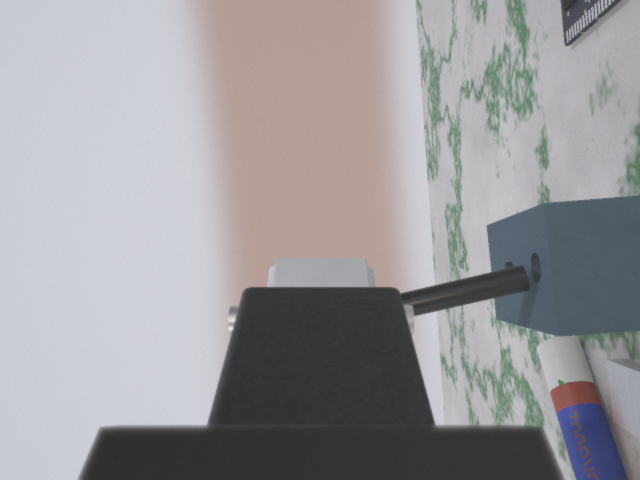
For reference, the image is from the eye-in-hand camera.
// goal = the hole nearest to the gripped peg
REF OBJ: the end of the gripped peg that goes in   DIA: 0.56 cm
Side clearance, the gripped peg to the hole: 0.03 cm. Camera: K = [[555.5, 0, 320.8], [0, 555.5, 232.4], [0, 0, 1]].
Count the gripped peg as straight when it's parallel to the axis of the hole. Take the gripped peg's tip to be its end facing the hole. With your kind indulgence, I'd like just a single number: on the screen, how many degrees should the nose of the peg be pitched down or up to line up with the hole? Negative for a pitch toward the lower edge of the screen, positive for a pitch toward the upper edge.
-9°
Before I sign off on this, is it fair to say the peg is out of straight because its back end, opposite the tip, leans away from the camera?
Yes
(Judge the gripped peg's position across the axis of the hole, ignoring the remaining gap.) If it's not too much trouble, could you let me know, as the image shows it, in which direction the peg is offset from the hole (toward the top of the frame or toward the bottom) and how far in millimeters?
Toward the bottom of the frame, 2.0 mm
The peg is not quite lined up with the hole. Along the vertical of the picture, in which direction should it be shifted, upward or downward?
Upward
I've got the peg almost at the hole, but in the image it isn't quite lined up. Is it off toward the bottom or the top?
bottom
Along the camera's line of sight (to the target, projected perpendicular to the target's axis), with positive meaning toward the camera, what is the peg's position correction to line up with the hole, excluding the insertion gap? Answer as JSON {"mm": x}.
{"mm": 1.7}
